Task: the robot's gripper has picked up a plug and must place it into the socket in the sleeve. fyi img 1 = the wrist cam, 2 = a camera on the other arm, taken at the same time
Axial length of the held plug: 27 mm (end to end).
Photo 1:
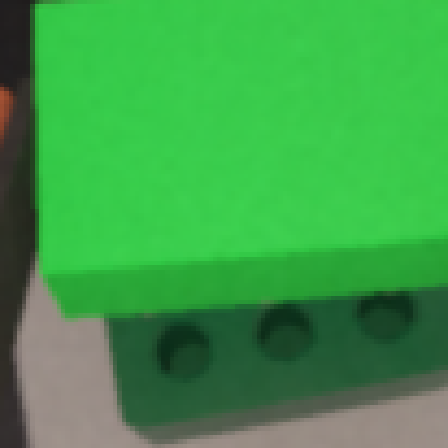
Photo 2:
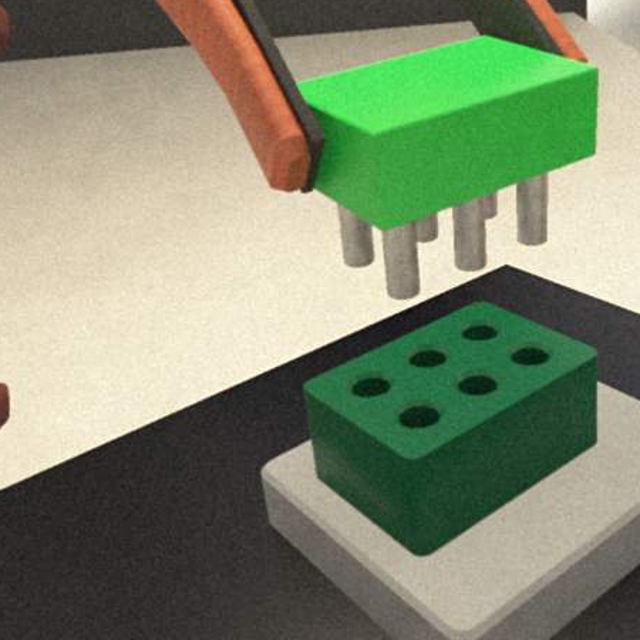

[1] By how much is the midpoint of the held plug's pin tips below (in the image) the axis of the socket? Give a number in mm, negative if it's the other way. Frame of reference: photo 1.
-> -0.7

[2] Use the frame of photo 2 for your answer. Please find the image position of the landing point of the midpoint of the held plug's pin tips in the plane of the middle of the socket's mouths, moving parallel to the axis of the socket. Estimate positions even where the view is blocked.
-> (455, 369)

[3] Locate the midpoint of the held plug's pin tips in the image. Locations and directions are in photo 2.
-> (446, 249)

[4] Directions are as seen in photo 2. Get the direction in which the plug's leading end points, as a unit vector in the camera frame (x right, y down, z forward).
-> [0.06, 0.89, 0.45]

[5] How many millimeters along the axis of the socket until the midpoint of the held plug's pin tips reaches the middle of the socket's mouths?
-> 21.1 mm

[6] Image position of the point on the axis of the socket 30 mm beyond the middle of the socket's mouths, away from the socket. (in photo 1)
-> (261, 208)

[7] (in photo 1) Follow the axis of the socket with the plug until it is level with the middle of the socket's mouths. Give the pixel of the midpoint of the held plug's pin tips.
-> (272, 274)

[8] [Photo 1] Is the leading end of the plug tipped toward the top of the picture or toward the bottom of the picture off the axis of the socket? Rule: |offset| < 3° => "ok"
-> Down

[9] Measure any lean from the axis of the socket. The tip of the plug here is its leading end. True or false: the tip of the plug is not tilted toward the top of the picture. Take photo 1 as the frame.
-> True

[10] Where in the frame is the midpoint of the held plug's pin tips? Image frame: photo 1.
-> (263, 226)

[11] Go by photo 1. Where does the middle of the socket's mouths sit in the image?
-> (274, 279)

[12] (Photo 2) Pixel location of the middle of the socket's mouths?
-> (451, 368)

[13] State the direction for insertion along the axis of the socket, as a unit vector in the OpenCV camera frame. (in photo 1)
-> [0.05, 0.35, 0.94]

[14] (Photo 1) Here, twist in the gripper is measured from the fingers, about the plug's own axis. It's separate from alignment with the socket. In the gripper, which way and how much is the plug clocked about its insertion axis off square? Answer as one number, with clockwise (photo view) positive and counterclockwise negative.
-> -5.0°

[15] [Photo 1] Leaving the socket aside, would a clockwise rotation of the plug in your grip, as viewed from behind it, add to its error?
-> No

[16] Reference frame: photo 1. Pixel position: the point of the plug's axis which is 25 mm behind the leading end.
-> (257, 122)

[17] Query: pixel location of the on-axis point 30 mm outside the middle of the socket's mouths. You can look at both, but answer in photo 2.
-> (439, 194)

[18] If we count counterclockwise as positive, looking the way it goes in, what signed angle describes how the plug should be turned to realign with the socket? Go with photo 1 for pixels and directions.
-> 5.4°

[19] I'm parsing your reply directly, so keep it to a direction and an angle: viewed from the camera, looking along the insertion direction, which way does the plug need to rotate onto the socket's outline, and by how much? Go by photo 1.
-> counterclockwise 5.4°

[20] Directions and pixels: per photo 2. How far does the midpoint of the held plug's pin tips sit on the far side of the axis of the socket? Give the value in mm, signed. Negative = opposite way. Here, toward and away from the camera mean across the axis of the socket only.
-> -0.4
